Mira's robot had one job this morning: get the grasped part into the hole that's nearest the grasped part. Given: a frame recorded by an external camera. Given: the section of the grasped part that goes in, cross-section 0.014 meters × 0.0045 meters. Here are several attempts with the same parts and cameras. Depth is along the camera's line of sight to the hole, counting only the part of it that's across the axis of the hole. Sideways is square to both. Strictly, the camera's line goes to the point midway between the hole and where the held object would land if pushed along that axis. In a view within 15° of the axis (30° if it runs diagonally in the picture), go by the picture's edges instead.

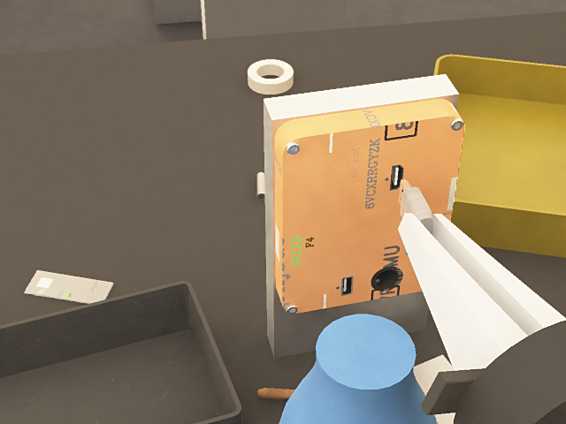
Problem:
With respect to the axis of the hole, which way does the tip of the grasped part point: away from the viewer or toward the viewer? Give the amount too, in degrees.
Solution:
0.0°
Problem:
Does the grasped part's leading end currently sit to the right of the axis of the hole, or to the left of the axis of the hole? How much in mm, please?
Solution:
0.0 mm
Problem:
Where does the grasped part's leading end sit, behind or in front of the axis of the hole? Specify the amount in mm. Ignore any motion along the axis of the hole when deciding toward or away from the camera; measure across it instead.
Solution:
in front, 0.1 mm
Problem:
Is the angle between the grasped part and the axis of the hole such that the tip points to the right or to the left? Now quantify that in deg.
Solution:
right, 0.1°

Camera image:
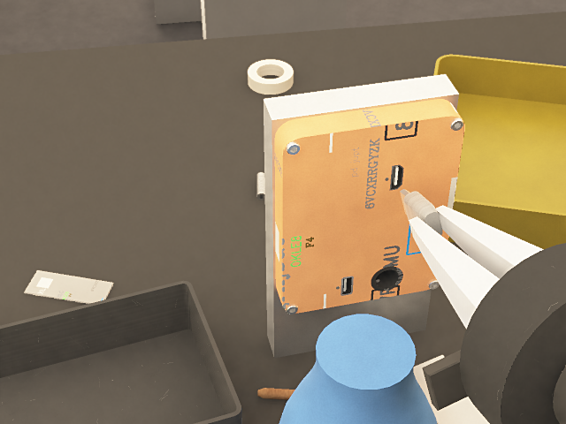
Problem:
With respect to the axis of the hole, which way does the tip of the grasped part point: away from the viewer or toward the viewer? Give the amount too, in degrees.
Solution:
away, 11.1°
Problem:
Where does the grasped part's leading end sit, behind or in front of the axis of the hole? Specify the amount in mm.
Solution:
behind, 7.3 mm
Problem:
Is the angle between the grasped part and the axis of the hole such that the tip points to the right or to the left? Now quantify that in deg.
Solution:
left, 11.2°
